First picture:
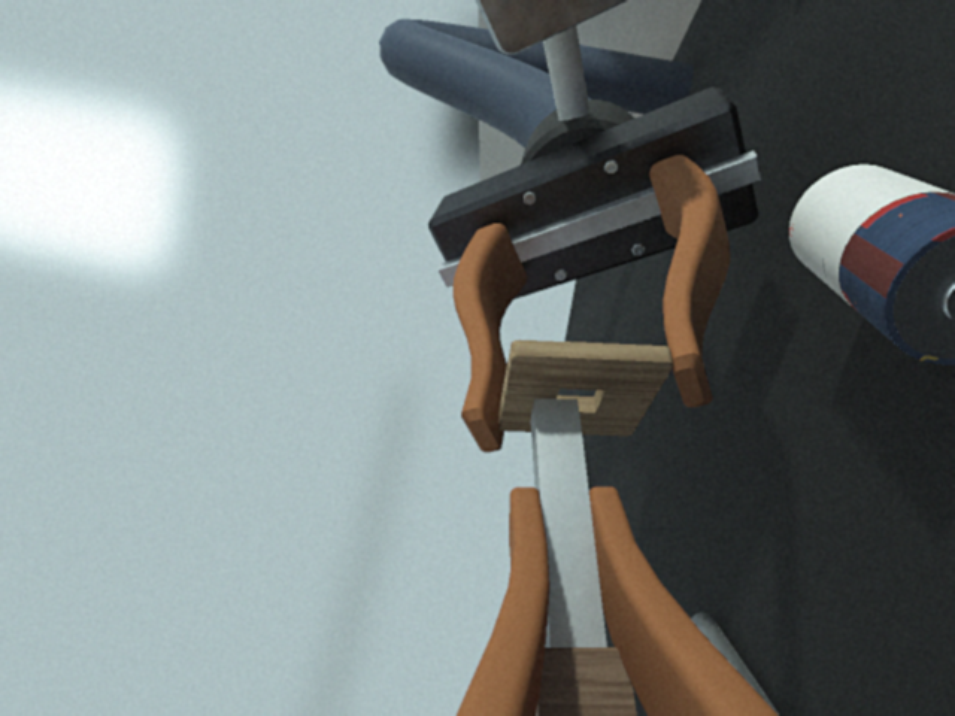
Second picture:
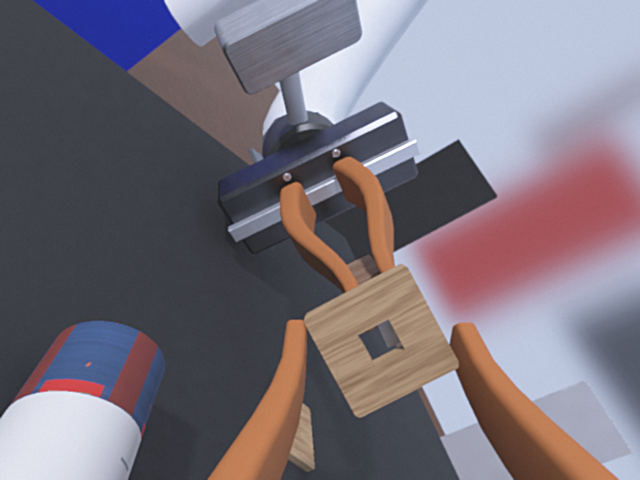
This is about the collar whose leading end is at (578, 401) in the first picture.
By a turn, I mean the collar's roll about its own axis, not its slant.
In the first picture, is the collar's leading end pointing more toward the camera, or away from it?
toward

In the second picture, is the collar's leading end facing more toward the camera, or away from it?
away

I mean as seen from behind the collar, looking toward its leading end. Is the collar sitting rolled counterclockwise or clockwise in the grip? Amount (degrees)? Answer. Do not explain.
29.3° counterclockwise
